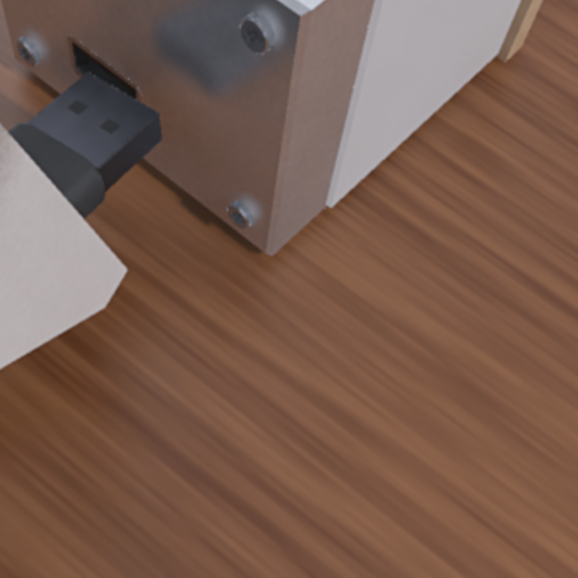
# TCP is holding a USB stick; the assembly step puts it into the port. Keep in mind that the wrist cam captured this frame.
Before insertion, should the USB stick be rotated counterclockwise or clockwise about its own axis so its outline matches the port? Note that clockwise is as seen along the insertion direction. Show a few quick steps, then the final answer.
Across its tip, its midline runs from (90, 84) to (162, 126)
Matched to the port, that would run from (90, 81) to (162, 129)
So it's rolled about 4° counterclockwise
Final answer: clockwise
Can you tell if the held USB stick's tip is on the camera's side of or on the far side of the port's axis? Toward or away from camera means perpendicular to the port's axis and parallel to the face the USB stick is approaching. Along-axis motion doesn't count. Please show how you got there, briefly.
Tip at (125, 105), port at (105, 79)
Gap along the axis ≈ 5.4 mm
Pushed straight in, it lands at (155, 83)
Its miss has a component of 39.3 px towards the camera
Scale that way ≈ 3.61 px/mm
Offset = 39.3 / 3.61 = 10.9 mm
Final answer: camera's side
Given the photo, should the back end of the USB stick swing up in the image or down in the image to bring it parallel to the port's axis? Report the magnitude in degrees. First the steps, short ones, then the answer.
Tip at (125, 105)
10 mm back along its center line: (73, 151)
If it were straight, that would be at (69, 147)
The difference has a component of 5.4 px down in the image
At about 8.79 px/mm, that's 5.4 / 8.79 = 0.6 mm
Its back end leans asin(0.6 / 10) = 3° that way, so its tip points up in the image
Final answer: 3 degrees up
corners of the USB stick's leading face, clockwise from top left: (87, 70), (160, 112), (163, 139), (93, 99)
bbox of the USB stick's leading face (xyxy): [87, 70, 163, 139]
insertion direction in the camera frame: [0.65, -0.68, 0.34]
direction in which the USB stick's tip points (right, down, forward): [0.58, -0.73, 0.36]
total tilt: 5 degrees
